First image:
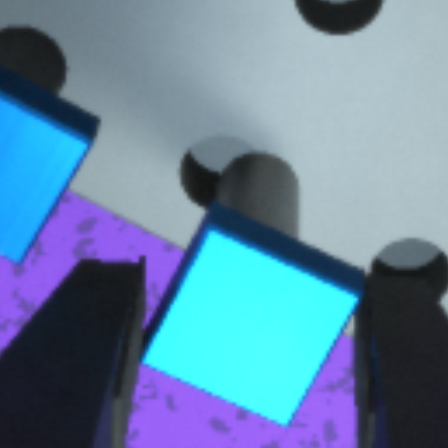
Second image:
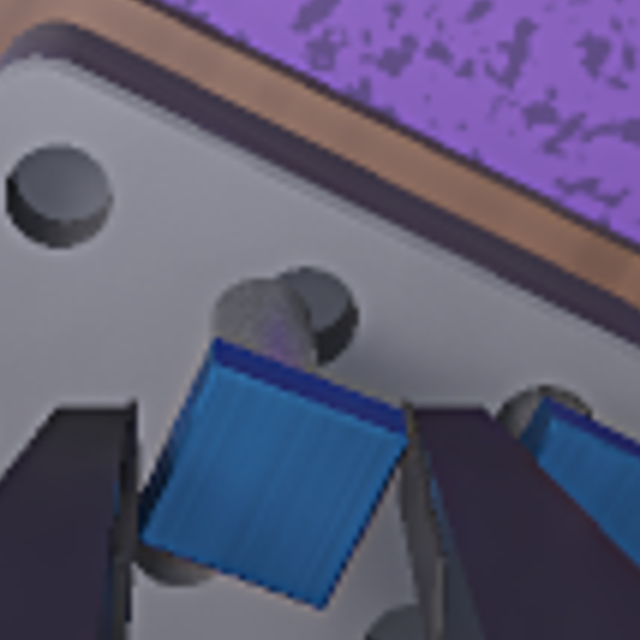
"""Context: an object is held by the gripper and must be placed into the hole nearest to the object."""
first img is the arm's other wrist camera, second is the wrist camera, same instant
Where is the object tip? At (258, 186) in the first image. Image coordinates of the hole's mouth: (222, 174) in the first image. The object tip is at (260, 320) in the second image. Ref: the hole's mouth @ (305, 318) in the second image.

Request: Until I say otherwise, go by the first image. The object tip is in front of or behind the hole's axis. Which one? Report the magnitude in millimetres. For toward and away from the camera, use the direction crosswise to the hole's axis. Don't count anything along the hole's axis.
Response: 0 mm
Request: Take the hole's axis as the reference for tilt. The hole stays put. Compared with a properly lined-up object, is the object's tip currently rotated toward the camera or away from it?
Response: The tip is rotated 5° away from the camera.
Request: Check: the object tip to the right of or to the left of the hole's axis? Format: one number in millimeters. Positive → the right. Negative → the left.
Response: 4
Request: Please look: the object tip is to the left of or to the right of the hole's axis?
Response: right
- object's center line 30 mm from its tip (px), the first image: (251, 305)
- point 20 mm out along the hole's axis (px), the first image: (212, 261)
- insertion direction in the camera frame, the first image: [0.02, -0.47, 0.88]
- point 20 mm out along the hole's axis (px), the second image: (316, 389)
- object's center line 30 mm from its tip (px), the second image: (269, 462)
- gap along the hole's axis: 2 mm
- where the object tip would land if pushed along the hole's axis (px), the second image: (259, 314)
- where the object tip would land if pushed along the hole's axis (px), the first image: (259, 179)
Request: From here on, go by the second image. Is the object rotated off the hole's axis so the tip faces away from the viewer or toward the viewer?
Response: toward
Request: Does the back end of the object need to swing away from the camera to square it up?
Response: No
